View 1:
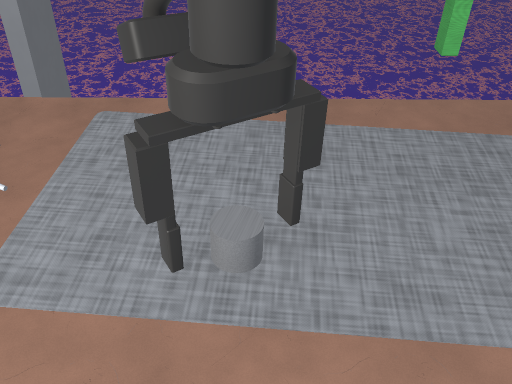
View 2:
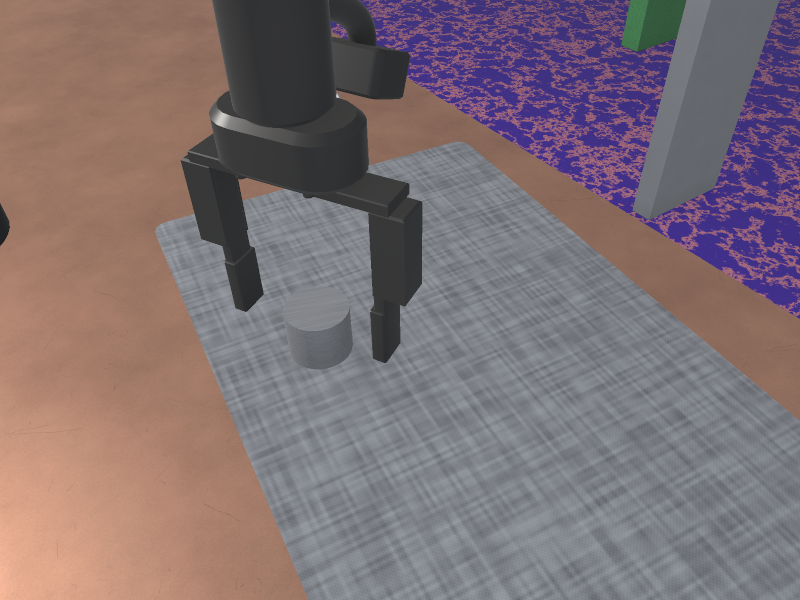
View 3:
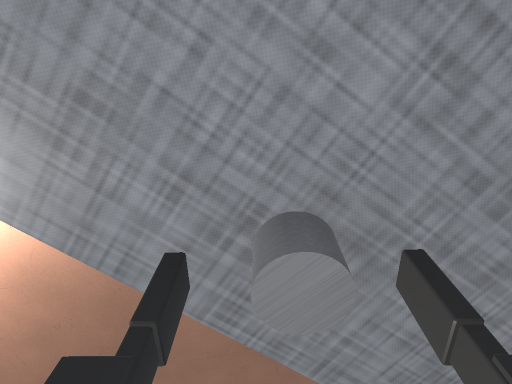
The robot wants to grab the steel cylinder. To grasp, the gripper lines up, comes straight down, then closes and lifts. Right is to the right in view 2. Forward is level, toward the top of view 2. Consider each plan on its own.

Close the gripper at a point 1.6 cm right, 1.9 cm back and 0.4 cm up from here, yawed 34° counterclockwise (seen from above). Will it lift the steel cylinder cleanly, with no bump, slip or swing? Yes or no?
No

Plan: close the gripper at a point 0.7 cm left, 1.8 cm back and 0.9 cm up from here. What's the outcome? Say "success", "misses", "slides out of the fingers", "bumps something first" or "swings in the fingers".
slides out of the fingers

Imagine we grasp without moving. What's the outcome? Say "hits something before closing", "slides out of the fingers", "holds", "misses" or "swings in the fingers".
holds
